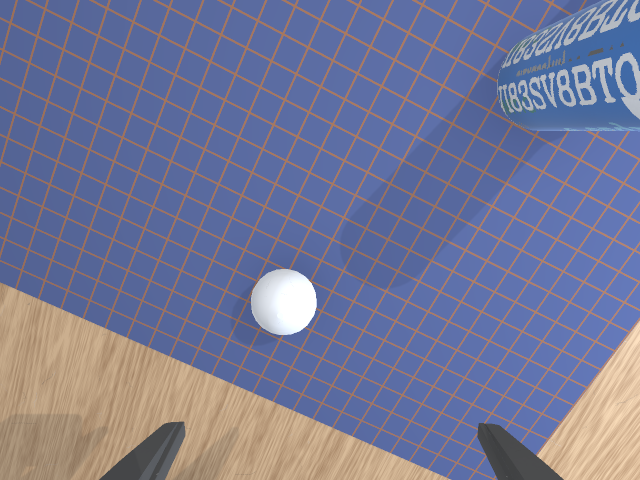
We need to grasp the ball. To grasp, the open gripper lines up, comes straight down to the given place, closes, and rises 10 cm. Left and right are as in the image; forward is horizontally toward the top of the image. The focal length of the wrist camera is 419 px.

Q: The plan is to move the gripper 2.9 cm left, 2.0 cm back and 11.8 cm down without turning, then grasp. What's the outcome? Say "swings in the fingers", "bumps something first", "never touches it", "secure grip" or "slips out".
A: slips out
